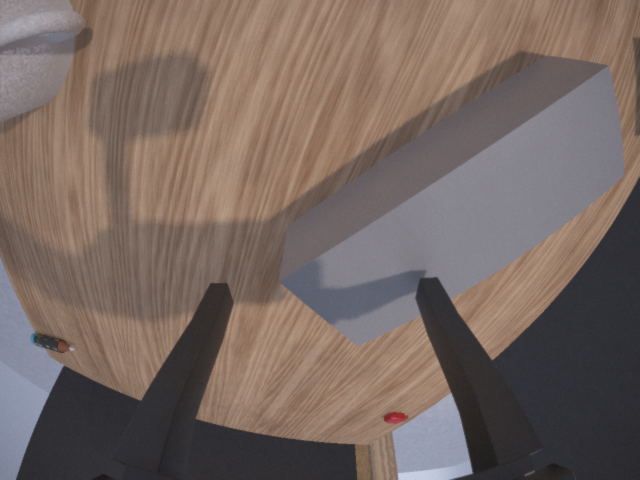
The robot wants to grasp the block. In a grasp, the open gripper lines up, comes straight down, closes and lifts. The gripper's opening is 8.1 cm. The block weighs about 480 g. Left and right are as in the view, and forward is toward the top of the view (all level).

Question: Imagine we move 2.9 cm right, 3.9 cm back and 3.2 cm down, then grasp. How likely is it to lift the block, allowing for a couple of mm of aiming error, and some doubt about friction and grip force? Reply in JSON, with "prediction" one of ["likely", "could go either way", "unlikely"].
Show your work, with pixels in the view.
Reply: Open fingertips: [302, 302] and [433, 296]
Their height above the table: 2.1 cm
Way in: clear.
The fingers overlap it by 2.6 cm from their tips.
They meet a corner or a slope.
That's too steep for friction to hold.
Answer: {"prediction": "unlikely"}
